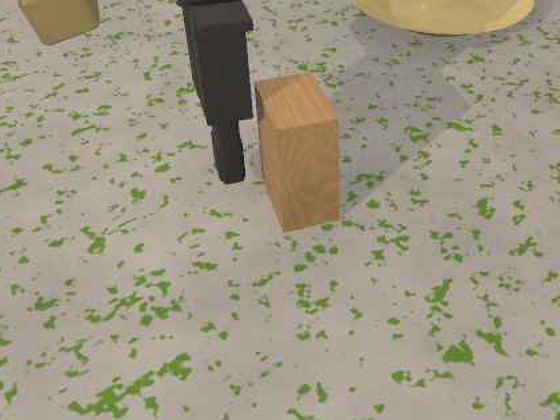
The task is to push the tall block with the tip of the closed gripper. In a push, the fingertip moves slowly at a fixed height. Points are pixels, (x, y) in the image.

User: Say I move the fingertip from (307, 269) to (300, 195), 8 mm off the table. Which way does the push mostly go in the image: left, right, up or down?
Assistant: up

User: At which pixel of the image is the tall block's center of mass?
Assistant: (297, 151)

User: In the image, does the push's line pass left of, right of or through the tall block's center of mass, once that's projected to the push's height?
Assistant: Through it

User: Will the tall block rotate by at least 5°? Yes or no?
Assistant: No
